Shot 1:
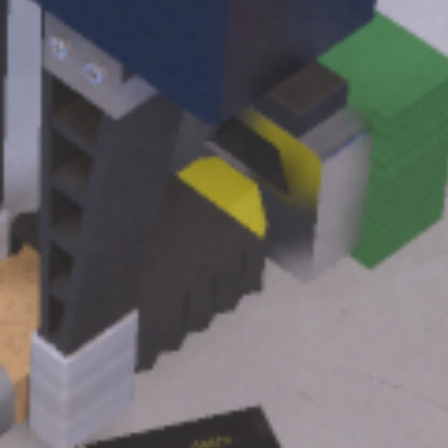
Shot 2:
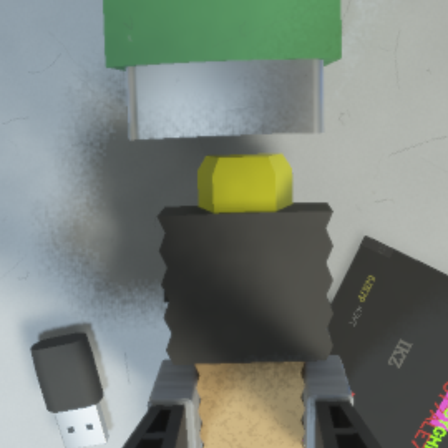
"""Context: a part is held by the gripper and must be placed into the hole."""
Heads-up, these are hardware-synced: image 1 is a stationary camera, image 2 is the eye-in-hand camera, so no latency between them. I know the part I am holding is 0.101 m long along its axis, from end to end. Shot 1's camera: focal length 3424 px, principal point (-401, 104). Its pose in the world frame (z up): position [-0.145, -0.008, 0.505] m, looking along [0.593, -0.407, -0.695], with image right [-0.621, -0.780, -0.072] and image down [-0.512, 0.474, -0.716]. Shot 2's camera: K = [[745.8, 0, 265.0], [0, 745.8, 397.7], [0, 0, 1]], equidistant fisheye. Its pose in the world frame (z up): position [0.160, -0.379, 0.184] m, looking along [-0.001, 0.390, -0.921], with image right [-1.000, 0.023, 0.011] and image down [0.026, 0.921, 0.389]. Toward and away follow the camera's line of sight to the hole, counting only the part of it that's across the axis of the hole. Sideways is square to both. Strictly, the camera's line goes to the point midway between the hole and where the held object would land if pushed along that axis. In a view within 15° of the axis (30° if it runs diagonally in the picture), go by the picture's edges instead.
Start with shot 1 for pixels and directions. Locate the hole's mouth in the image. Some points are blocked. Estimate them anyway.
(248, 151)
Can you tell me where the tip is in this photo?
(236, 186)
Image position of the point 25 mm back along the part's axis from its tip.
(144, 249)
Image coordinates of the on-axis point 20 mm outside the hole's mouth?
(175, 201)
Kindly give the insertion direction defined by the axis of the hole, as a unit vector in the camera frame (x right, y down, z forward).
[0.78, -0.47, 0.41]
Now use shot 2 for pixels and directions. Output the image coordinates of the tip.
(243, 155)
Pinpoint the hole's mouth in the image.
(232, 132)
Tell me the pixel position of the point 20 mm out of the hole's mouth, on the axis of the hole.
(235, 226)
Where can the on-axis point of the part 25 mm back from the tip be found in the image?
(247, 269)
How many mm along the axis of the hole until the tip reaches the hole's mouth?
5.3 mm
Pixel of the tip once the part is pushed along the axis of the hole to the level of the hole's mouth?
(243, 131)
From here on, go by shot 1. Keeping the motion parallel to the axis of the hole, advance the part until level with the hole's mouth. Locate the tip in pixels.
(255, 173)
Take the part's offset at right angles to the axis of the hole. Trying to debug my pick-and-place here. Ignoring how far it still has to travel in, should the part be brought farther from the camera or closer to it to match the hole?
Closer
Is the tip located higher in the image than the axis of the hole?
no
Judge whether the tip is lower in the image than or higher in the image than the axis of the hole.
lower
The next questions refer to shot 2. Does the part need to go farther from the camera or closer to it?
Closer to the camera, by 4.3 mm.
